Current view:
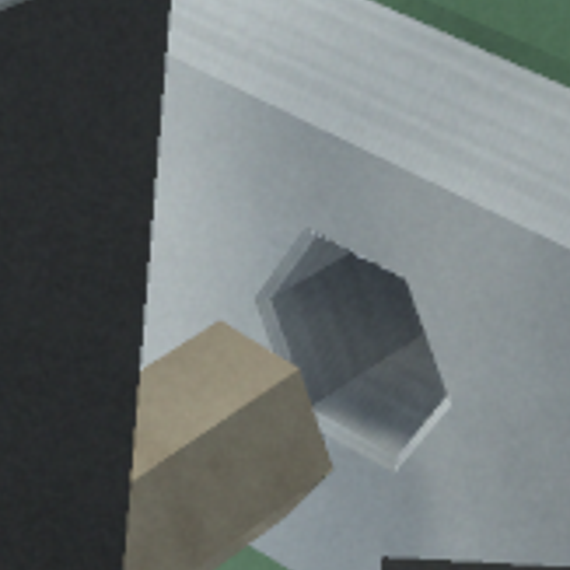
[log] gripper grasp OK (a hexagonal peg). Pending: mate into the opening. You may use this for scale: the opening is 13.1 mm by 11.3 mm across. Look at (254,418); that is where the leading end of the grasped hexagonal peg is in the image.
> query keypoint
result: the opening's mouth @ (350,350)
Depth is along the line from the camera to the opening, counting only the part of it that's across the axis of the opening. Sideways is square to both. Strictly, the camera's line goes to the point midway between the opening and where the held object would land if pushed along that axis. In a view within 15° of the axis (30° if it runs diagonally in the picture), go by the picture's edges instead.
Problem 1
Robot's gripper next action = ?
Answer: Twist the hexagonal peg 3.6° anticlockwise, as seen from its back end. Then guide it straight in.

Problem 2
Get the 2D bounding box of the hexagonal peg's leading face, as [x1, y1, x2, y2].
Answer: [182, 325, 329, 509]

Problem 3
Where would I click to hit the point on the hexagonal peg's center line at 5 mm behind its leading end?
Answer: (185,465)

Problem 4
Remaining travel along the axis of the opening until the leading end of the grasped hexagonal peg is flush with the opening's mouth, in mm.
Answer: 7 mm

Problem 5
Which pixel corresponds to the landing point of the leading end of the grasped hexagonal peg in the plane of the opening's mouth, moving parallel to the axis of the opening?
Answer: (349,357)
